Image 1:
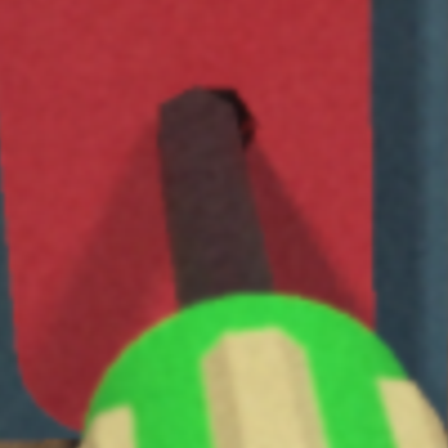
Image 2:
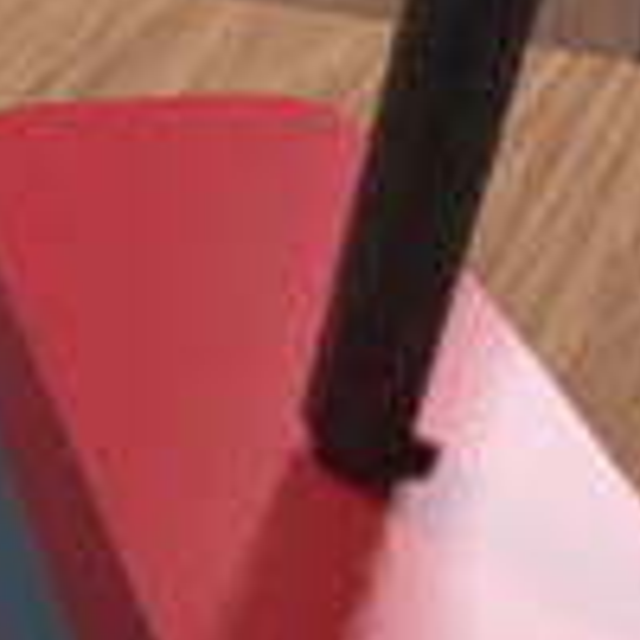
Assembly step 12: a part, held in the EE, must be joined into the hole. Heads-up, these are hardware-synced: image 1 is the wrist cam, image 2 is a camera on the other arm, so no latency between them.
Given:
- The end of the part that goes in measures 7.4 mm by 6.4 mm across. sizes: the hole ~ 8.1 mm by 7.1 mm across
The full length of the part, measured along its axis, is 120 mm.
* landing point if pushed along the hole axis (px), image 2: (351, 447)
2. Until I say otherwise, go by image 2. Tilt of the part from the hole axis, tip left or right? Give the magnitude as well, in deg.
left, 6°
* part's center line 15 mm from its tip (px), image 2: (414, 213)
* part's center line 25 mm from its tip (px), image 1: (216, 245)
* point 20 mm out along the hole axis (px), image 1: (202, 224)
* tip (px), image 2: (352, 438)
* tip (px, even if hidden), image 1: (194, 122)
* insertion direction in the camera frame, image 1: [-0.05, -0.39, 0.92]
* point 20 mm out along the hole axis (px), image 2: (425, 145)
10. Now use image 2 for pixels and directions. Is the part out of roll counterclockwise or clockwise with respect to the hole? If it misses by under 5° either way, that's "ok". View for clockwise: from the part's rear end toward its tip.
counterclockwise
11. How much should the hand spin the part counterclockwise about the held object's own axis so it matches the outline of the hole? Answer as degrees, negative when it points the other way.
-24
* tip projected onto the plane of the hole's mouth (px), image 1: (195, 119)
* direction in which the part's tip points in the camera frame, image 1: [-0.17, -0.39, 0.90]
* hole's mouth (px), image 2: (378, 452)
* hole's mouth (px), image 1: (212, 128)
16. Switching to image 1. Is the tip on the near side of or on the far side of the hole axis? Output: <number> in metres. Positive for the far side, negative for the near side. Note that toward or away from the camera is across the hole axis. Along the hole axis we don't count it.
-0.0006
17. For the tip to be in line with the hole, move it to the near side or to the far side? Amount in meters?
far side, 0.0006 m
